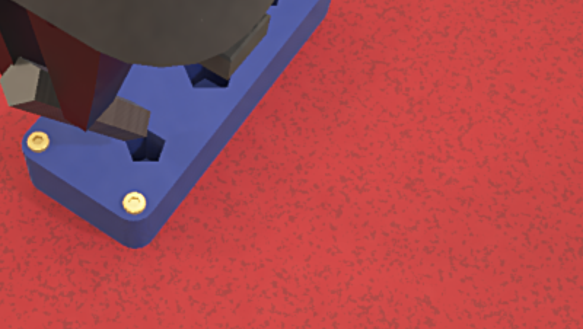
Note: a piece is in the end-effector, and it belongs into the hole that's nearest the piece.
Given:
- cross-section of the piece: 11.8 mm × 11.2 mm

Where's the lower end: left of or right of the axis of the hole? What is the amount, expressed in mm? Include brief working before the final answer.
Lower end at (133, 122), hole at (145, 146)
Gap along the axis ≈ 10.9 mm
Pushed straight in, it lands at (134, 141)
Its miss has a component of 11.2 px left
Scale that way ≈ 3.36 px/mm
Offset = 11.2 / 3.36 = 3.3 mm
So: 3.3 mm left
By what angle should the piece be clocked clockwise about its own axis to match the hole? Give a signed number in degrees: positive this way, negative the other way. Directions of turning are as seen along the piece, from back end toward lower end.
0
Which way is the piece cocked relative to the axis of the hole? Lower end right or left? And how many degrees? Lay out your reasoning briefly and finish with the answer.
Lower end at (133, 122)
50 mm back along its center line: (30, 85)
If it were straight, that would be at (129, 8)
The difference has a component of 101.4 px left
At about 4.26 px/mm, that's 101.4 / 4.26 = 23.8 mm
Its back end leans asin(23.8 / 50) = 28° that way, so its lower end points right
So: 28 deg right
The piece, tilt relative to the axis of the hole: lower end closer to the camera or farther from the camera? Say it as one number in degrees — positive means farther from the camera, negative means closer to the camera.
+20
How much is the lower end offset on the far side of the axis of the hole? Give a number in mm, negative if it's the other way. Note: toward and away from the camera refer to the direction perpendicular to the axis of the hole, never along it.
+1.9
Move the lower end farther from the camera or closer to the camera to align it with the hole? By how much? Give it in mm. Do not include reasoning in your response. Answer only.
1.9 mm closer
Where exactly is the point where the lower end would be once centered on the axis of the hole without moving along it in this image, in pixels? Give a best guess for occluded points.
(145, 127)
